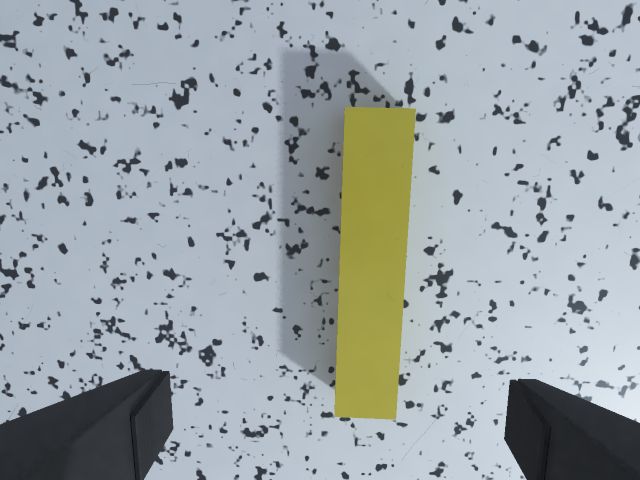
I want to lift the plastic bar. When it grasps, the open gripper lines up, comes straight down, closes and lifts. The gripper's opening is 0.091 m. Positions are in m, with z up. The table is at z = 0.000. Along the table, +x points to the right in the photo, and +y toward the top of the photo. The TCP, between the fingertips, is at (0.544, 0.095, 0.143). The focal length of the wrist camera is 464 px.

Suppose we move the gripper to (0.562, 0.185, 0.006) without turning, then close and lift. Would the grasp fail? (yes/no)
no

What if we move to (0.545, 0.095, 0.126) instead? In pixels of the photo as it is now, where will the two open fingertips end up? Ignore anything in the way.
(194, 371) and (490, 378)

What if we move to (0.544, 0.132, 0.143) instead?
(162, 271) and (518, 277)

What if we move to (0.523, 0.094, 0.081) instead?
(175, 320) and (399, 324)

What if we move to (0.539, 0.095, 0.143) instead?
(155, 399) and (488, 408)
